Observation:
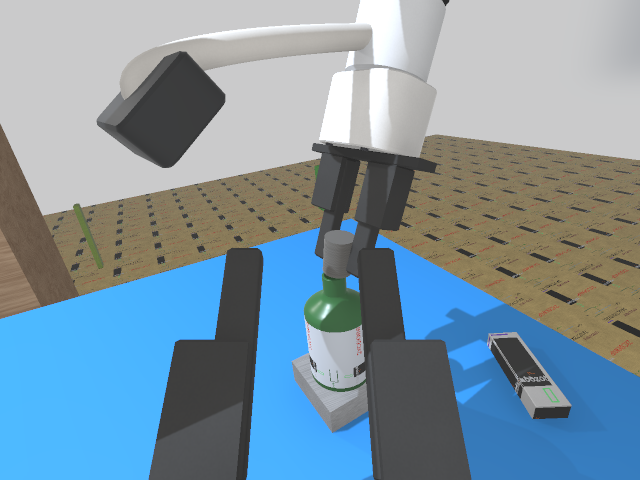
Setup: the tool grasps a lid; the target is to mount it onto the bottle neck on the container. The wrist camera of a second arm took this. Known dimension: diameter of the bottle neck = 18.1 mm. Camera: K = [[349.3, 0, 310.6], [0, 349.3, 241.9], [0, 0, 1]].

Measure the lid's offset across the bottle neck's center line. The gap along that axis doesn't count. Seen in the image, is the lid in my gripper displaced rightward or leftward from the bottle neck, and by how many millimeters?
Rightward, 3 mm
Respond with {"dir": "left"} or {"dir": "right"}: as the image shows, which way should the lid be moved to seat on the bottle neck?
{"dir": "left"}
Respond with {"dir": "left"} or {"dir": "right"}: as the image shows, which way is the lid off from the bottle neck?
{"dir": "right"}
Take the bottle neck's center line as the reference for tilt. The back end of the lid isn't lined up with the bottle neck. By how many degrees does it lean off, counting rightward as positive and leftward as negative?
+7°
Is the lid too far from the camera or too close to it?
Too close to the camera, by 4 mm.
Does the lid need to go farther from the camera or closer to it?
Farther from the camera, by 4 mm.
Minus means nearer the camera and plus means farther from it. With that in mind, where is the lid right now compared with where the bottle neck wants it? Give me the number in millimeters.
-4 mm
